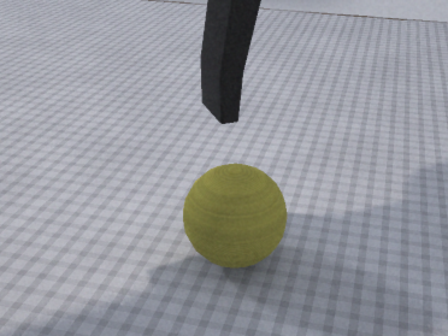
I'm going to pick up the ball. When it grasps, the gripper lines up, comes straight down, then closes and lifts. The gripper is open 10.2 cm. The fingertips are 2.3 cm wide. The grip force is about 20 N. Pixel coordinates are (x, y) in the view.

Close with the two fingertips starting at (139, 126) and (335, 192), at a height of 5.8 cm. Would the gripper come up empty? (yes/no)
yes
